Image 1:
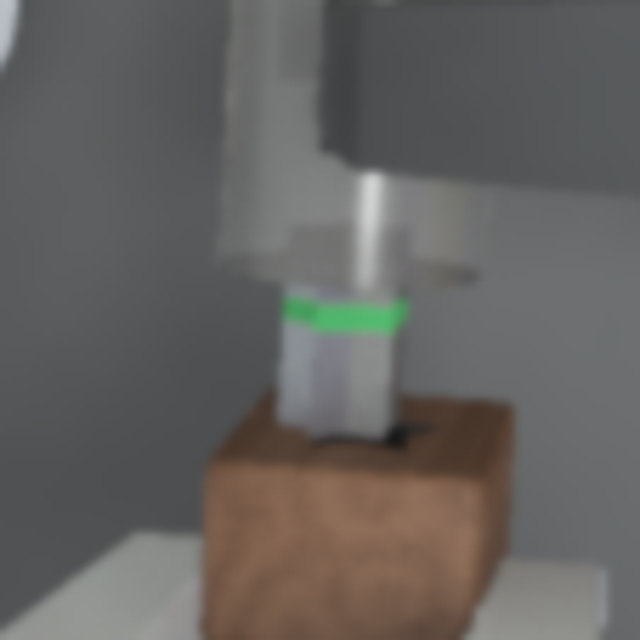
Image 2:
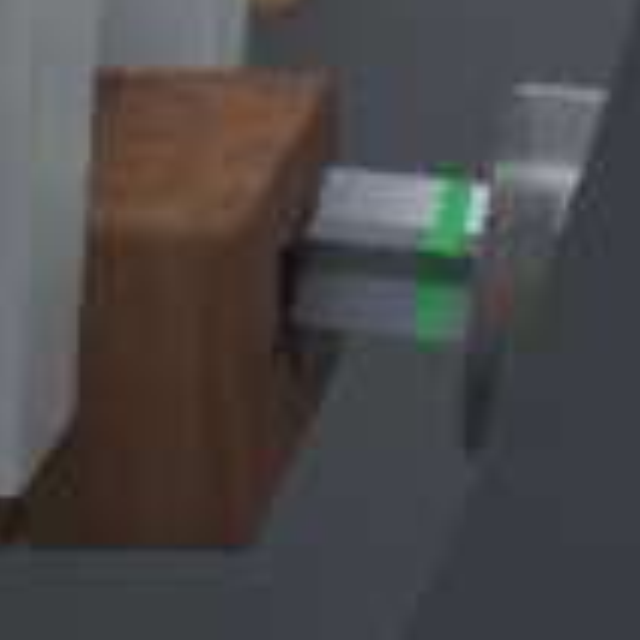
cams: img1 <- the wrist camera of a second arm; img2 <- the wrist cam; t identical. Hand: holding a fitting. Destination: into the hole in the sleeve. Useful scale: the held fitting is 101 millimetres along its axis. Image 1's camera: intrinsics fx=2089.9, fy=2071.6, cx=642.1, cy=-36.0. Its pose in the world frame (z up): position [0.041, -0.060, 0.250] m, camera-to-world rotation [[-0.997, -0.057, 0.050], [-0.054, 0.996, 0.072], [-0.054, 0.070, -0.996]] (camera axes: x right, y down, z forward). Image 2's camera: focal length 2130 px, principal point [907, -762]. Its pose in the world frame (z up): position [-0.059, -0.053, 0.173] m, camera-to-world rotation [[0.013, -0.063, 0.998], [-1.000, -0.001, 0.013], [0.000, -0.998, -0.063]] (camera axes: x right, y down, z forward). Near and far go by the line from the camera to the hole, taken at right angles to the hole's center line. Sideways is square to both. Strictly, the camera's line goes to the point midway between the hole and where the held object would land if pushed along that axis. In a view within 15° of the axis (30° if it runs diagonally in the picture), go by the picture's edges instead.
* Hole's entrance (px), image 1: [369, 429]
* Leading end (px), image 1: [341, 428]
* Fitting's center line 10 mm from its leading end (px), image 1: [350, 291]
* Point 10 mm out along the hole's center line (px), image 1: [375, 297]
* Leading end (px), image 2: [313, 246]
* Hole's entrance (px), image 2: [295, 295]
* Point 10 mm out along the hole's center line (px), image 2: [458, 296]
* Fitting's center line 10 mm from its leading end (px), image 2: [473, 265]
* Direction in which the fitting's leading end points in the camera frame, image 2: [-0.99, -0.11, 0.01]
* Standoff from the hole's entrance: 0.6 mm
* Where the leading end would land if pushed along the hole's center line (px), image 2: [303, 246]
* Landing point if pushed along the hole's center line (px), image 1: [340, 436]
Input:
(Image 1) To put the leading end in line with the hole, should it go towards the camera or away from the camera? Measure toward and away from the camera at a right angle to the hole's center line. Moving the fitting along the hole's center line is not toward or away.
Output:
Away
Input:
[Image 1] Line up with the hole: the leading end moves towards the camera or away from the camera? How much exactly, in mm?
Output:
1.8 mm away
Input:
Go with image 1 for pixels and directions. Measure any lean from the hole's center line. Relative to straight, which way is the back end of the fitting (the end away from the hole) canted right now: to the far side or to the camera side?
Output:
Far side
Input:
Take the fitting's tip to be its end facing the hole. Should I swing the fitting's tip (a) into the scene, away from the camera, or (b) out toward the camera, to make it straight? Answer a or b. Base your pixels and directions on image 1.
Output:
a
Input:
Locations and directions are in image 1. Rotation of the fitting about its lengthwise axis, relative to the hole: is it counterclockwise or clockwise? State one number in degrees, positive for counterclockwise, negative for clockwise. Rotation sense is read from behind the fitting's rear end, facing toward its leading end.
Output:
17
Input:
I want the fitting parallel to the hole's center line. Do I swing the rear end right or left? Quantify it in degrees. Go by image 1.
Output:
1° left
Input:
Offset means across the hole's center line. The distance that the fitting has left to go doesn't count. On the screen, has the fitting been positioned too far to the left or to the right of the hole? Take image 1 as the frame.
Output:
It has been positioned too far to the left.
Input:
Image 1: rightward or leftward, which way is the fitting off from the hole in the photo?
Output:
leftward
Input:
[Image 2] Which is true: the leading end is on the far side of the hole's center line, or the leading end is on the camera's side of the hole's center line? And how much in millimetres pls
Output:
0.4 mm to the far side
